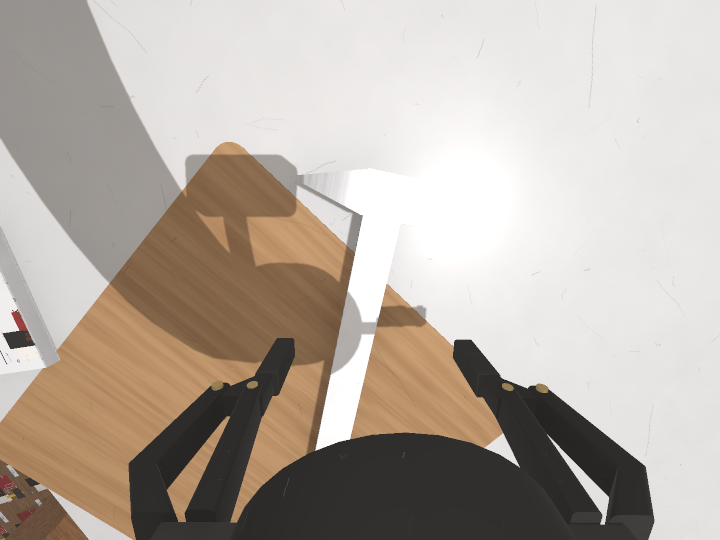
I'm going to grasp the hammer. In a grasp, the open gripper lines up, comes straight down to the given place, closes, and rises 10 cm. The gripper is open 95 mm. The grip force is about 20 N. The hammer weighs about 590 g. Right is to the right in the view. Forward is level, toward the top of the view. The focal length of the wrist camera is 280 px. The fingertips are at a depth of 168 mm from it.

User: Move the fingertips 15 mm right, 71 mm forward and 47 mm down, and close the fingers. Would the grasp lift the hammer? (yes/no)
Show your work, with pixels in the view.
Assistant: Open fingertips: [325, 221] and [460, 223]
Their height above the table: 6 mm
Way in: clear.
The fingers overlap it by 22 mm from their tips.
Width at the pads: 62 mm
Once gripped, the pads press on it about 10° from head-on.
Weight: about 590 g
Center of mass: [384, 224], 16 mm horizontally from the middle of where it's gripped
The pads can hold that.
Answer: yes
